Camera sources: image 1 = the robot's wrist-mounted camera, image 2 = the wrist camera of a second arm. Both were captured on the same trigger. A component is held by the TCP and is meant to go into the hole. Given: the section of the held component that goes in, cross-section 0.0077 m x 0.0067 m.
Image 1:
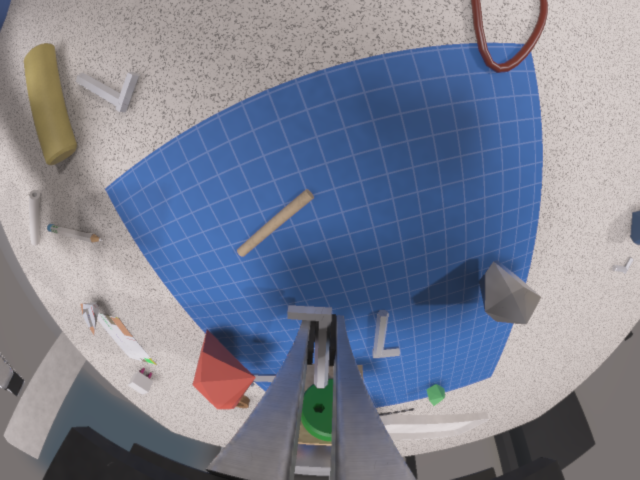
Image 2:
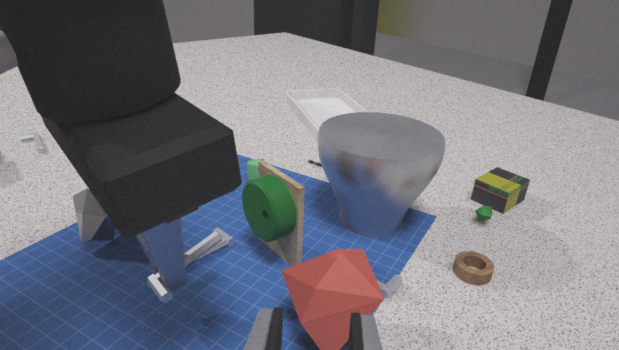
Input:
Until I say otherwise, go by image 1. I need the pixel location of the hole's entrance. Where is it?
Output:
[318, 407]

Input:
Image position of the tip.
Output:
[320, 384]

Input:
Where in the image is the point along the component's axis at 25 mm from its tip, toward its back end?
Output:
[322, 351]

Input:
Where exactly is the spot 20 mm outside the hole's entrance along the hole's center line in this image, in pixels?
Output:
[319, 397]

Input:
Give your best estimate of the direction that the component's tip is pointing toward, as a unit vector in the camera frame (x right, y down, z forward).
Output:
[-0.03, 0.98, 0.21]

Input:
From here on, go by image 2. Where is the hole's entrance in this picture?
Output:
[265, 215]

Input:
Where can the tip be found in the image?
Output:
[219, 235]

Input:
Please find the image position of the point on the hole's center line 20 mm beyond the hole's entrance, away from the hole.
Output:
[240, 224]

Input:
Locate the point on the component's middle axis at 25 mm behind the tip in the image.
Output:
[187, 258]

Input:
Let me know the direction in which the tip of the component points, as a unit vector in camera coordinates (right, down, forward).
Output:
[0.74, -0.54, 0.40]

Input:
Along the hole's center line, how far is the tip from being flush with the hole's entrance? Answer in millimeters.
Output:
36.4 mm

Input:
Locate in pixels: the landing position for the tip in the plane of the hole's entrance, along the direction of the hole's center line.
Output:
[265, 218]

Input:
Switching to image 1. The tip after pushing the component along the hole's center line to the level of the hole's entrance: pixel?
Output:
[318, 405]

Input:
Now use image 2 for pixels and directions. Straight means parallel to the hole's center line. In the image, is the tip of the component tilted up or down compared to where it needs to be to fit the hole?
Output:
up

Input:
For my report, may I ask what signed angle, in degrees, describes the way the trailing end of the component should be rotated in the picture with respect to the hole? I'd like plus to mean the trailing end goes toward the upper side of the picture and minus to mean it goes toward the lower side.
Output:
+15.9°

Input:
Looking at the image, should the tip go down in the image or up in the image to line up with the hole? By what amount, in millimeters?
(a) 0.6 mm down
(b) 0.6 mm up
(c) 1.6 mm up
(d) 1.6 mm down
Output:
c

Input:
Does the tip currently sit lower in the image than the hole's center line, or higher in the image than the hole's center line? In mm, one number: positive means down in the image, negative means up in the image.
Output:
+1.6

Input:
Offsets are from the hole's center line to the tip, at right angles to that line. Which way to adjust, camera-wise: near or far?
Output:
Near.

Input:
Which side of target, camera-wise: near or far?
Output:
Far.

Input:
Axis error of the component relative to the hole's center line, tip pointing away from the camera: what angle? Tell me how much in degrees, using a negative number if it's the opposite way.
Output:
-11.1

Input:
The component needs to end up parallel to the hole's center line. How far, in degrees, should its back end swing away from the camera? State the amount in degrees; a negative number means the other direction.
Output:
-11.1

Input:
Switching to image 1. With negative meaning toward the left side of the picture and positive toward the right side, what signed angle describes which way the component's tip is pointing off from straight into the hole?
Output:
+1.9°

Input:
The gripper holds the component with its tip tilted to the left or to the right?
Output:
The tip is tilted to the right.

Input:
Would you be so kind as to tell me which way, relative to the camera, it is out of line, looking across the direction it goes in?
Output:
Away from the camera

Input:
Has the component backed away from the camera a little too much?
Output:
Yes
